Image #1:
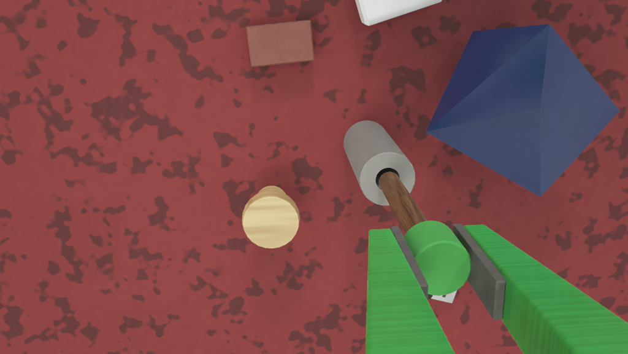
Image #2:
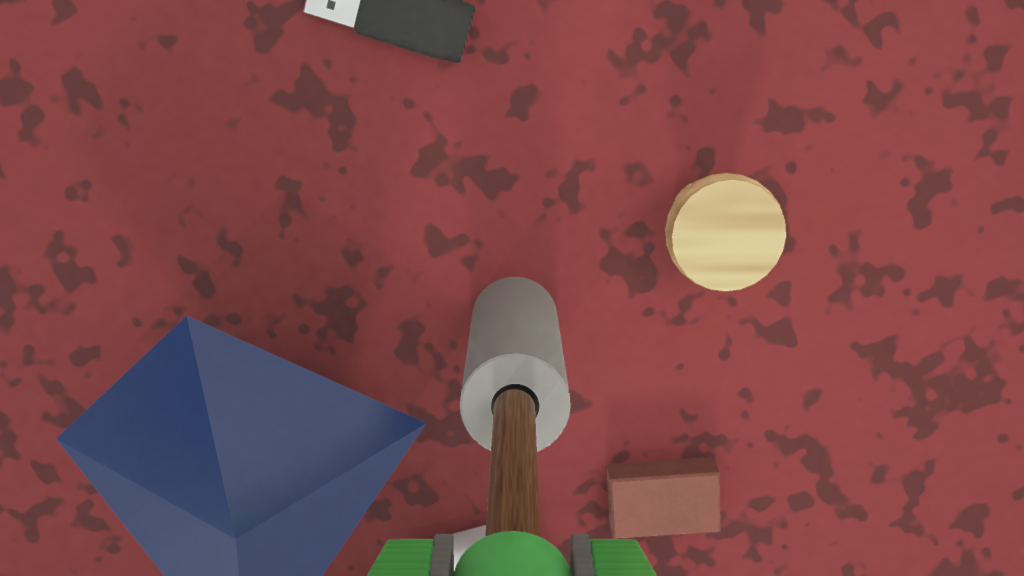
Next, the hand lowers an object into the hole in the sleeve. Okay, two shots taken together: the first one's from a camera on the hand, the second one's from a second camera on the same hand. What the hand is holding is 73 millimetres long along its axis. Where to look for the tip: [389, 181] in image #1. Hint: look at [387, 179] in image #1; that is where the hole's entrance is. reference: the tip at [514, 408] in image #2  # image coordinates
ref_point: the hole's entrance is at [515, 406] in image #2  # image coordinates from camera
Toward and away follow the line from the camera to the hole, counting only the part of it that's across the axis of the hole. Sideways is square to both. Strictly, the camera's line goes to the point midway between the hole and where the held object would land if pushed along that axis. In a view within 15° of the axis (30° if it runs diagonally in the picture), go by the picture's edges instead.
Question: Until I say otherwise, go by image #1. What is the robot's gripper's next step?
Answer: It's lined up and straight, so push it straight in.
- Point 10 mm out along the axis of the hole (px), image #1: [392, 187]
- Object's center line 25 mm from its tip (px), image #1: [402, 204]
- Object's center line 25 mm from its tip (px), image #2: [513, 467]
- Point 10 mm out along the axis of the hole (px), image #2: [515, 427]
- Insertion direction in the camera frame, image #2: [0.00, -0.27, 0.96]
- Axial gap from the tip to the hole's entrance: 2 mm
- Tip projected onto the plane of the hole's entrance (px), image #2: [514, 404]
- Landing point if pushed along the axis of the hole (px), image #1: [388, 180]
